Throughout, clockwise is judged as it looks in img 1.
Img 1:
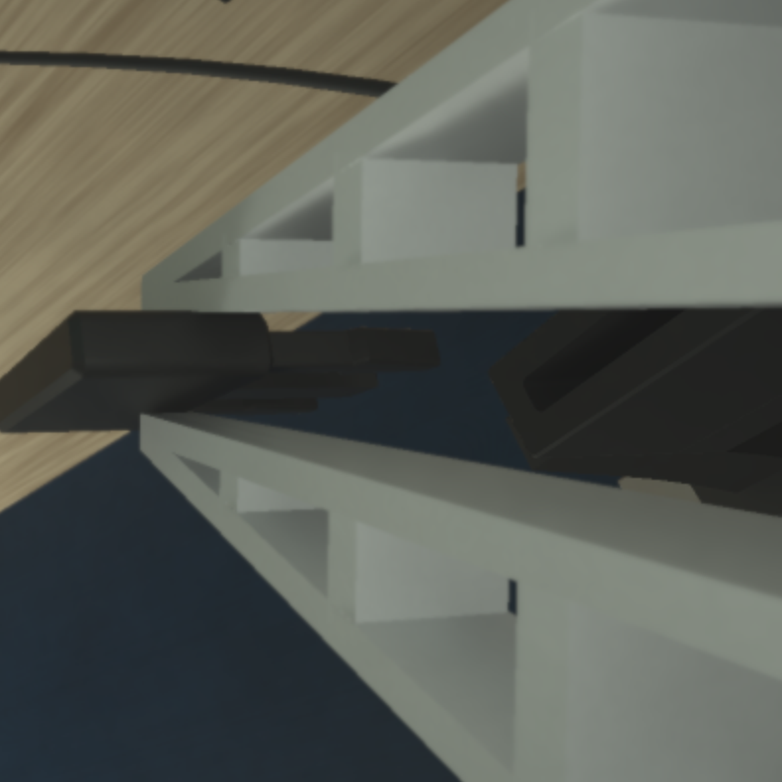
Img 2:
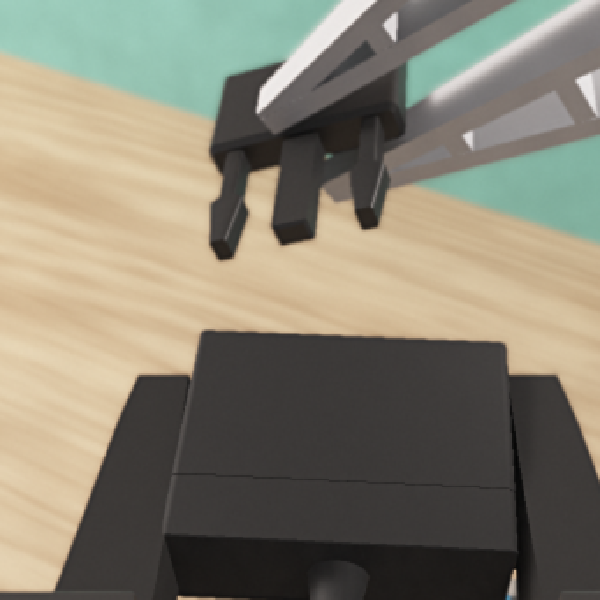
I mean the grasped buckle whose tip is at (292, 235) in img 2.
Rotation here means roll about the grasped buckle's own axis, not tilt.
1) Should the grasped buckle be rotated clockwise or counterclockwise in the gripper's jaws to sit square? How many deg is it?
Clockwise, 17.6°

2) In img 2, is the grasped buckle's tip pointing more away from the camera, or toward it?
Toward

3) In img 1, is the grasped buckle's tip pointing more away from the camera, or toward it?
Away
